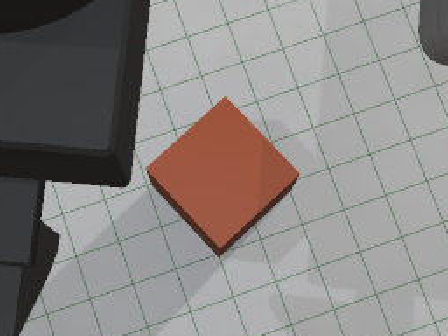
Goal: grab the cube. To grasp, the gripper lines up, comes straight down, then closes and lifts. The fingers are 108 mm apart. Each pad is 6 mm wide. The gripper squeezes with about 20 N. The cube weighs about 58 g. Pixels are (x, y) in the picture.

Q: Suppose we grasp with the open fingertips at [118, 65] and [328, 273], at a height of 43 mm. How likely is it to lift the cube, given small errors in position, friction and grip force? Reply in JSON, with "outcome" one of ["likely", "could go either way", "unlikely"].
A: {"outcome": "unlikely"}
